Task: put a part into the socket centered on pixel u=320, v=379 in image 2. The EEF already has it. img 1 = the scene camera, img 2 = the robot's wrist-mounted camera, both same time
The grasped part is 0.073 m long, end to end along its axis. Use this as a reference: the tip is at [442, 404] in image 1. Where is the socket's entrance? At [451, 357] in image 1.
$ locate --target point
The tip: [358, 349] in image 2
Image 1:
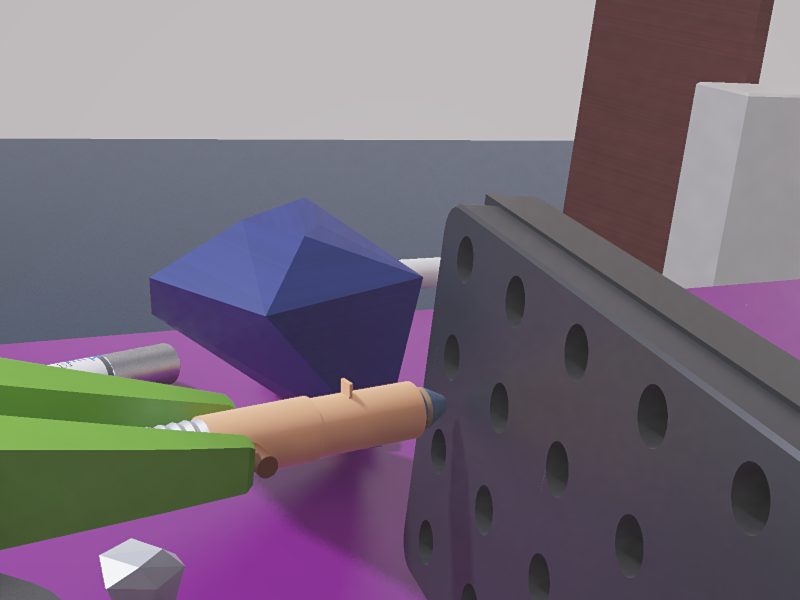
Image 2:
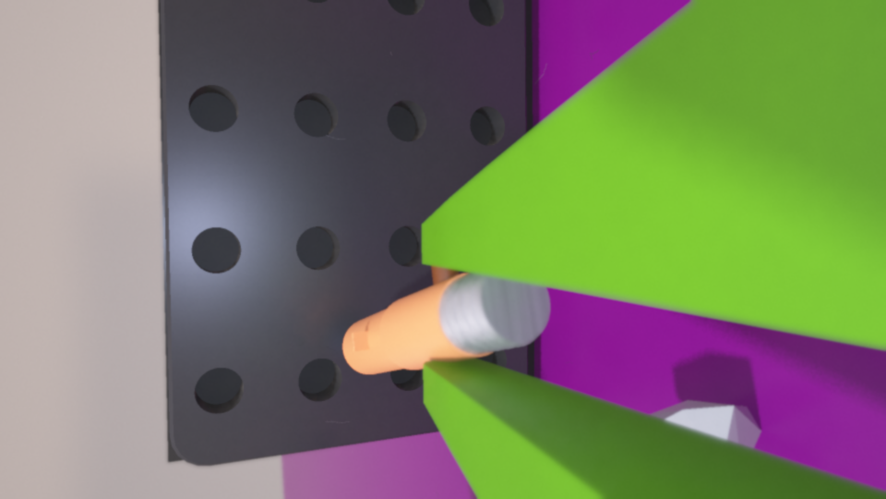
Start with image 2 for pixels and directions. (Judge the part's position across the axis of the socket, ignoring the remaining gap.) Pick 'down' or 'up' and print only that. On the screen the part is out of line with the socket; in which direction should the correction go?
down

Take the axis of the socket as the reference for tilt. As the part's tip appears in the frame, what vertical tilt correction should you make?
Tip tilted up

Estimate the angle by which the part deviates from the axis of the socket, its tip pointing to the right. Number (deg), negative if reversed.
-5
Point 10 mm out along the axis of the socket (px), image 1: [411, 356]
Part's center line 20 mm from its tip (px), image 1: [367, 418]
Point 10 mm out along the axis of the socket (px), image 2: [328, 389]
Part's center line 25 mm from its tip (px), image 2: [395, 338]
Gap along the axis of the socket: 3.5 mm
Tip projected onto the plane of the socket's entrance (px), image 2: [354, 347]
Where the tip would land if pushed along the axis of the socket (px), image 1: [456, 404]

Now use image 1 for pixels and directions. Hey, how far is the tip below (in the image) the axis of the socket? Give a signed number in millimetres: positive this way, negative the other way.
10.9

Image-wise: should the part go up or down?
Up
